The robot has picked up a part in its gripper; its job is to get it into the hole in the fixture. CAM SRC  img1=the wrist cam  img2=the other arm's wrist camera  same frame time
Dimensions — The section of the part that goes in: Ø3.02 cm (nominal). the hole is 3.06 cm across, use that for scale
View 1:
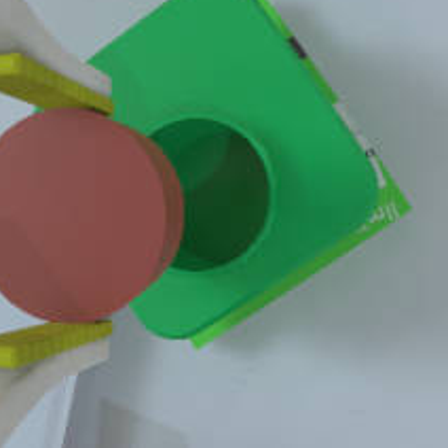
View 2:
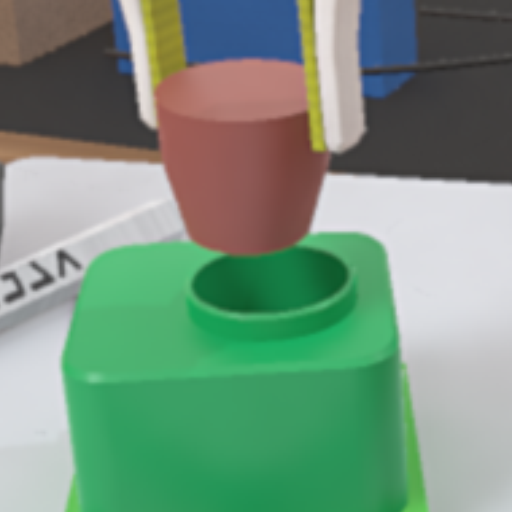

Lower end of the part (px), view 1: (123,208)
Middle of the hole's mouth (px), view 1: (193,194)
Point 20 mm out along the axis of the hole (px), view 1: (165,191)
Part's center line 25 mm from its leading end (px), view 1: (67,216)
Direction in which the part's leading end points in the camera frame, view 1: [0.20, -0.08, 0.98]
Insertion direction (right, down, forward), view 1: [0.20, -0.03, 0.98]
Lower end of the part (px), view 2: (248,227)
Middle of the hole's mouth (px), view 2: (270,278)
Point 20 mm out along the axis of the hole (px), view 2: (262,182)
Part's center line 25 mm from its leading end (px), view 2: (243,99)
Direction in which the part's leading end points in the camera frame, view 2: [0.04, 0.94, 0.35]
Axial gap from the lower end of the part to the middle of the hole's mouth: 15.0 mm
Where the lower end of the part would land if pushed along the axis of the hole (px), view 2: (255,300)
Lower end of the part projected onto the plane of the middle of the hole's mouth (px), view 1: (149,209)
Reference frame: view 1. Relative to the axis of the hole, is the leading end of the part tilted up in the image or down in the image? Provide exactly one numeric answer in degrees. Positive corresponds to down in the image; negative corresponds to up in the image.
-3
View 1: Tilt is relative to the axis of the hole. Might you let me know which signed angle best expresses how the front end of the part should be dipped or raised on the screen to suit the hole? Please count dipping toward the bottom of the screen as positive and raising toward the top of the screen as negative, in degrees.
+3°
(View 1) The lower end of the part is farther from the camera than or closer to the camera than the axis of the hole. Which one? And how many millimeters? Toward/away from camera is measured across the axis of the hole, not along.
Farther, 9.1 mm
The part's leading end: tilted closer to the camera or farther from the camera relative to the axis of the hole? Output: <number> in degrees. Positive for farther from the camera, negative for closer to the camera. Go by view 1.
0
